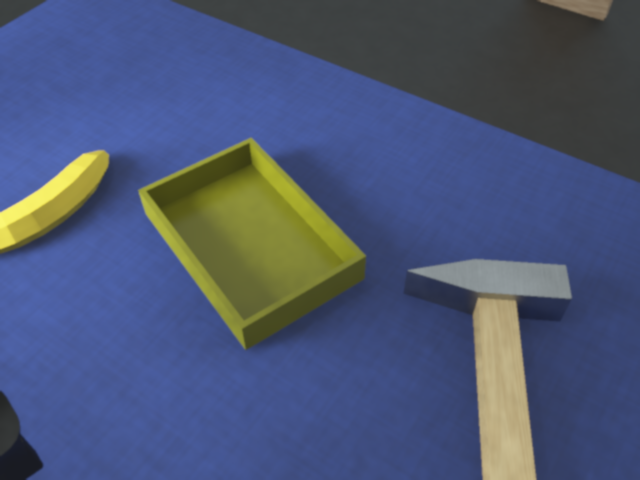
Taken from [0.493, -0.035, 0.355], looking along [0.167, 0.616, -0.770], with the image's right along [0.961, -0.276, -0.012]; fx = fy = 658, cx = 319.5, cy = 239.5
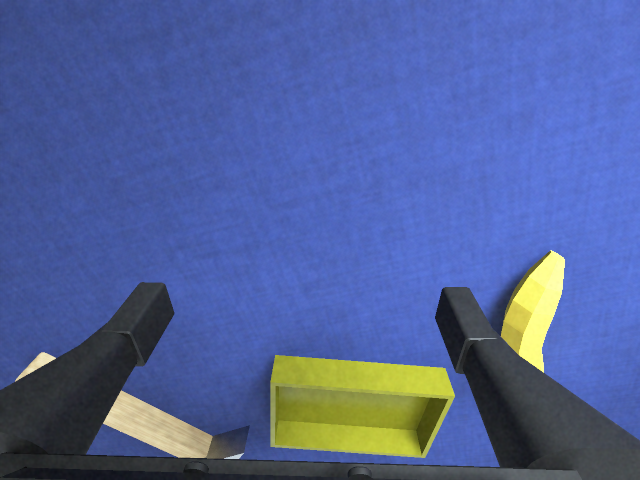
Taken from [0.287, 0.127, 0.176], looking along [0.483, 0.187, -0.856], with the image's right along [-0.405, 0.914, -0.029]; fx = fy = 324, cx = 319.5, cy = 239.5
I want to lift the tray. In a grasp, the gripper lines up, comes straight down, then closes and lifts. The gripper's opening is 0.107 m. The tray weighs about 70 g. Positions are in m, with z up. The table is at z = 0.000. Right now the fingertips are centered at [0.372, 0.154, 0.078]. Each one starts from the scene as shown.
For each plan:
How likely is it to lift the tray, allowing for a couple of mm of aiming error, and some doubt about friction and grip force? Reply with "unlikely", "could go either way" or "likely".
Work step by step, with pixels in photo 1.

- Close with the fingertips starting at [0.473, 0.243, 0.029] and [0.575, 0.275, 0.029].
Open fingertips: [175, 251] and [315, 183]
Their height above the table: 0.029 m
Way in: clear.
Between the pads: nothing. They close 0.004 m short of it.
Answer: unlikely

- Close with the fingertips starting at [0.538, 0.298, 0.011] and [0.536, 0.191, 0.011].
Open fingertips: [258, 190] and [292, 309]
Their height above the table: 0.011 m
Way in: a finger hits the tray at [280, 299].
Answer: unlikely
